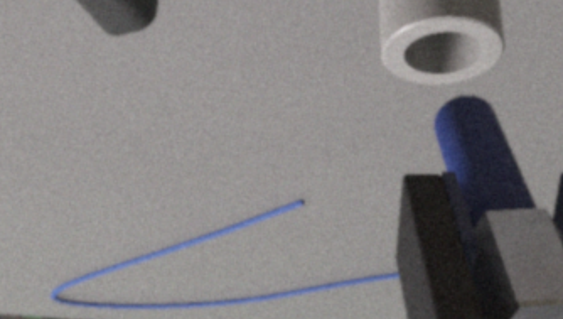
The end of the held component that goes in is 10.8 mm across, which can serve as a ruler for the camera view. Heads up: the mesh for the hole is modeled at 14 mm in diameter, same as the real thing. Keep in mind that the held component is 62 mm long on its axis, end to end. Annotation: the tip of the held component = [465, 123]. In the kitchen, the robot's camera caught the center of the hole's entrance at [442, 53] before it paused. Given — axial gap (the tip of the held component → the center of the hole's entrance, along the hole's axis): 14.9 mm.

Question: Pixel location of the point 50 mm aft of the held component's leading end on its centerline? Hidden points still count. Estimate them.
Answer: [527, 290]

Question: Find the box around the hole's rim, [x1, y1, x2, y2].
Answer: [403, 31, 482, 74]

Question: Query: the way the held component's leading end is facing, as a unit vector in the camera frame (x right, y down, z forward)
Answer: [0.02, -0.49, 0.87]

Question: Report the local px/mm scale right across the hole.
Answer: 5.7

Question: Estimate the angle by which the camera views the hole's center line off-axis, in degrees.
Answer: 57.4 deg

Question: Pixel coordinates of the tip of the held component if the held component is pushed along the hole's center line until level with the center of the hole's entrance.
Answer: [458, 50]

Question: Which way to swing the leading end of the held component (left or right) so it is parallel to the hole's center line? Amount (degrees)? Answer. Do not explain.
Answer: right, 6.8 deg

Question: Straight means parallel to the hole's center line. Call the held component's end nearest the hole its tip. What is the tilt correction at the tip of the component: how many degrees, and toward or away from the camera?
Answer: 34.1° toward the camera

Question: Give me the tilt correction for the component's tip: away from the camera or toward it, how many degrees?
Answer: Toward the camera, 34.1°
